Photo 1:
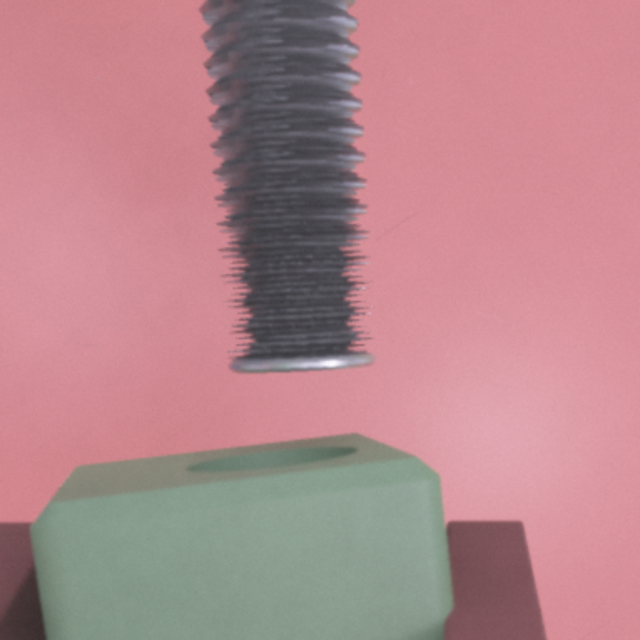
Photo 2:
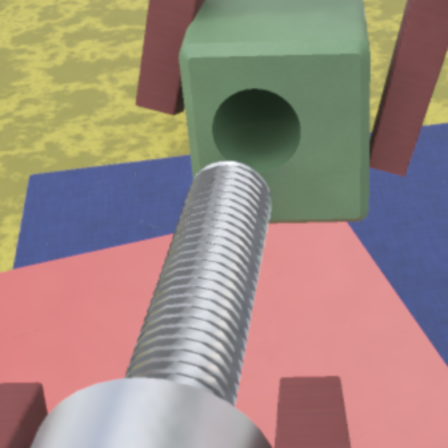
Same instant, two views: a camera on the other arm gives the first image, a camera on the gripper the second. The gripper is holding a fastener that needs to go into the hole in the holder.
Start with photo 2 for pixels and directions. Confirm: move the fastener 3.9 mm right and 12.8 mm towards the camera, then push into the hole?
Not yet. Swing the fastener's tail end 2.9° right, pivoting on its tip. Then make that move, and push it straight in.
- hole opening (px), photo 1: (272, 458)
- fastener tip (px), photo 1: (303, 368)
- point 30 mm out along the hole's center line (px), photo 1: (241, 204)
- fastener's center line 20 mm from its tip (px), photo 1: (292, 210)
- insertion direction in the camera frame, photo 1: [0.10, 0.98, 0.15]
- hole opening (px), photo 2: (256, 131)
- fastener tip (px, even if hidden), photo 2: (230, 197)
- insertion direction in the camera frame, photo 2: [-0.01, -0.62, 0.78]
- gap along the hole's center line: 10.1 mm
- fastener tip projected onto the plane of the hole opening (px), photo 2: (233, 177)
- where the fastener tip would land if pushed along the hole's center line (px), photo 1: (312, 445)
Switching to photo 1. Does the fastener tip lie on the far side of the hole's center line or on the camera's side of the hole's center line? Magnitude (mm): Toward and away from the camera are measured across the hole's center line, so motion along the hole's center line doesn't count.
12.3 mm to the far side
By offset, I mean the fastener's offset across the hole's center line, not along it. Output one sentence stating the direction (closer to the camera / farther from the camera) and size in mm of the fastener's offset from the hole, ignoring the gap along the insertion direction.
The fastener is 12.3 mm farther from the camera.
